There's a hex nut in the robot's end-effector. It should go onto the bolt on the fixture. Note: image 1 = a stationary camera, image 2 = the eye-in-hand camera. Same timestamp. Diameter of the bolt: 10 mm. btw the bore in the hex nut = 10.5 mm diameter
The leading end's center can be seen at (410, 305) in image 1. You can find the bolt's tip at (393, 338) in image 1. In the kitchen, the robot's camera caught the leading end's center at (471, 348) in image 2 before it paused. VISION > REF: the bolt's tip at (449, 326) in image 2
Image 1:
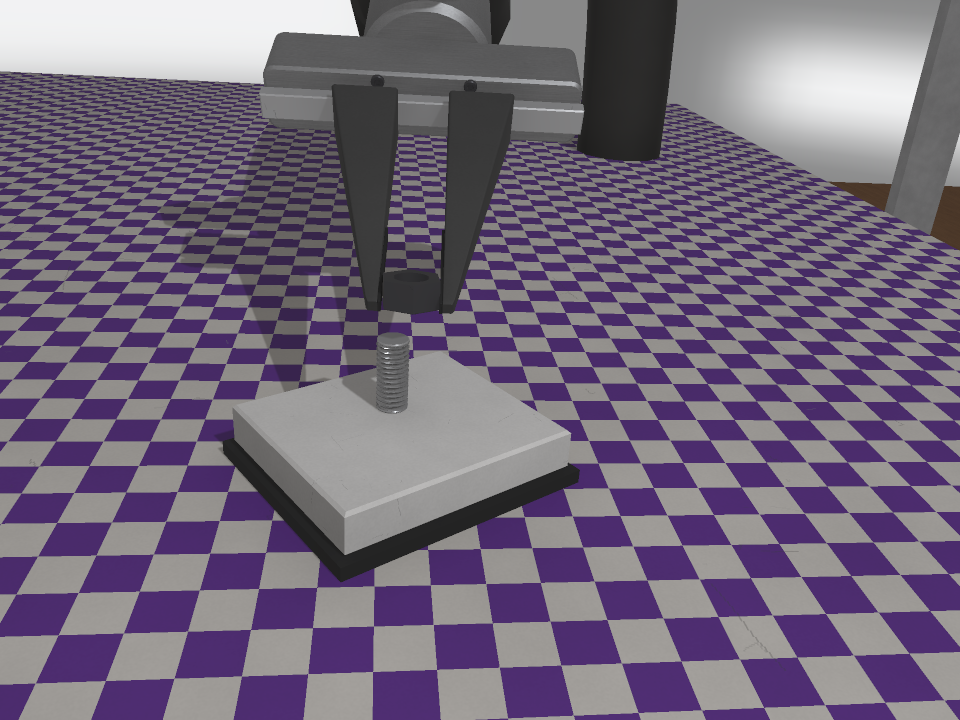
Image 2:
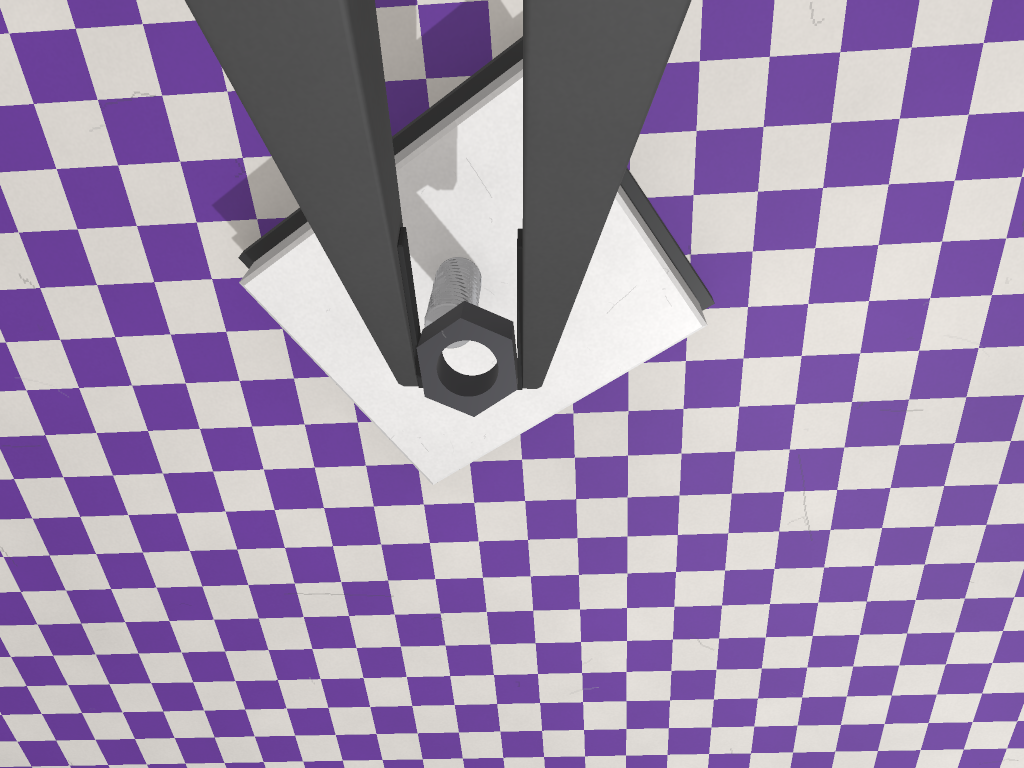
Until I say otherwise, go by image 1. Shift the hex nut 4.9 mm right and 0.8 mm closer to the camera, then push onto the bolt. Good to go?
Not yet. That move goes the wrong way. Swing the hex nut's rear end 5° closer to the camera, pivoting on its leading end. Move the hex nut 4.9 mm left and 0.8 mm closer to the camera. Then guide it straight on.
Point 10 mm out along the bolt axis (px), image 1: (393, 306)
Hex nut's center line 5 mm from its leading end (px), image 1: (411, 289)
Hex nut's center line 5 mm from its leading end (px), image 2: (469, 360)
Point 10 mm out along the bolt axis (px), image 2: (444, 352)
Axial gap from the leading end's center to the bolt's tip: 10.3 mm
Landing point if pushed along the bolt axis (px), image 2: (474, 322)
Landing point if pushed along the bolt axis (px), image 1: (409, 337)
